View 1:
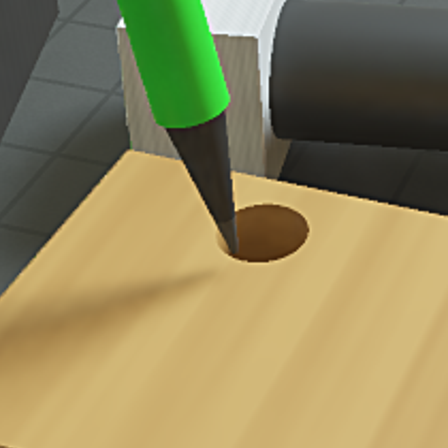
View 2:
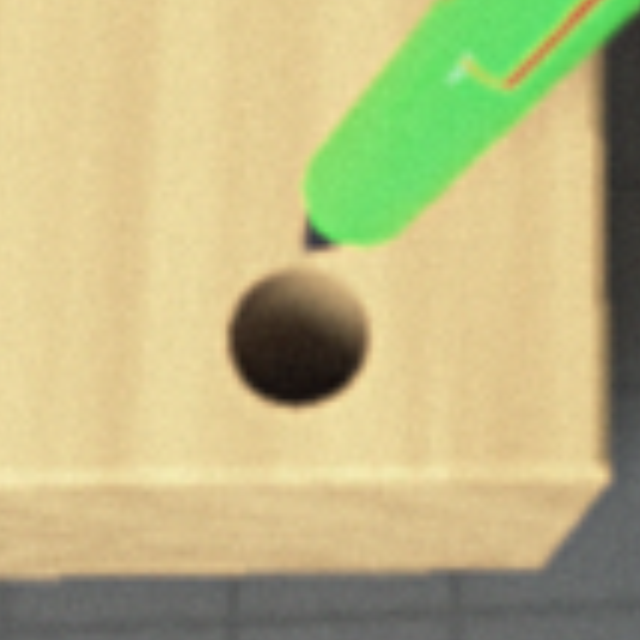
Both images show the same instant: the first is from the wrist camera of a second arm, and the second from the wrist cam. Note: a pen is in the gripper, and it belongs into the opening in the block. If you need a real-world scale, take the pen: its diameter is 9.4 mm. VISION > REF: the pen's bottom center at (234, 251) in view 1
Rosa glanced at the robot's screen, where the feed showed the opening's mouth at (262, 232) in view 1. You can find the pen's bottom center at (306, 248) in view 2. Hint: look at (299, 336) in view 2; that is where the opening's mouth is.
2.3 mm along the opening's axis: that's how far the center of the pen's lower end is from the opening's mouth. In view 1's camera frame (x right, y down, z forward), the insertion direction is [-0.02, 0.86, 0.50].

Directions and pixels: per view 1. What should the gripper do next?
Tilt the pen's tail end 10° right and 6° toward the camera, pivoting on its bottom. Shift the pen 4 mm right and 6 mm away from the camera. Then guide it straight in.
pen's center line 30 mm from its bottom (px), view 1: (173, 48)
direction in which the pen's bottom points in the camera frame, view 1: [0.17, 0.88, 0.44]
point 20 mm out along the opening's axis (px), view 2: (297, 285)
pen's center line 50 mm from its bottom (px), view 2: (455, 86)
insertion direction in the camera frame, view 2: [-0.14, 0.37, 0.92]
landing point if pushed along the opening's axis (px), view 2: (307, 254)
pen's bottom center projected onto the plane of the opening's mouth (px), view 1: (235, 265)
